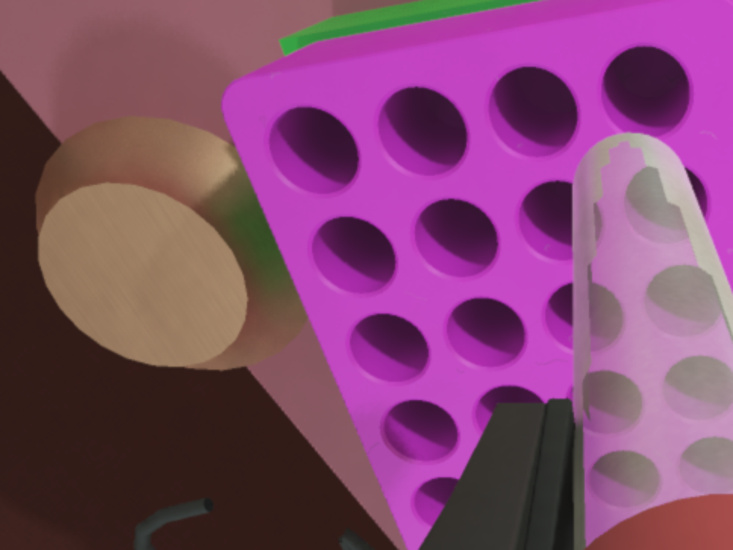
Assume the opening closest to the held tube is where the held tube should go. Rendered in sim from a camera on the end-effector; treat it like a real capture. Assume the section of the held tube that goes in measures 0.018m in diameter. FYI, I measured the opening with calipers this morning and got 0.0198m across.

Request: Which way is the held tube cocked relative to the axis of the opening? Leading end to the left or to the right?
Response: Left
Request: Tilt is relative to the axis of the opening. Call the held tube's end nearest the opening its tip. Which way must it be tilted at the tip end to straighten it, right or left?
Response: right
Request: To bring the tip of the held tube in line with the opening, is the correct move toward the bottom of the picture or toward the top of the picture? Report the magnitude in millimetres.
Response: Up, 0.4 mm
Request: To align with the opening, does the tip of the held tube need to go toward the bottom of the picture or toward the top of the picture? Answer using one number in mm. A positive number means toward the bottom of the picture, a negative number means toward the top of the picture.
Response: -0.4
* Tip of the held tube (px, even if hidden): (630, 189)
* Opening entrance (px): (645, 94)
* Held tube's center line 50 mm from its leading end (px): (656, 330)
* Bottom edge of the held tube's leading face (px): (632, 239)
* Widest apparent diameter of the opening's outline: 93 px
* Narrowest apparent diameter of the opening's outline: 89 px
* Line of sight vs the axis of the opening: 12°
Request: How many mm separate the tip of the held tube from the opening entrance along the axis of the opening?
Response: Unclear when looking along the axis: roughly 61 to 83 mm. A look from the side would settle it.
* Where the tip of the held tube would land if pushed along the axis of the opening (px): (641, 96)
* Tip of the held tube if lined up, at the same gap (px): (635, 187)
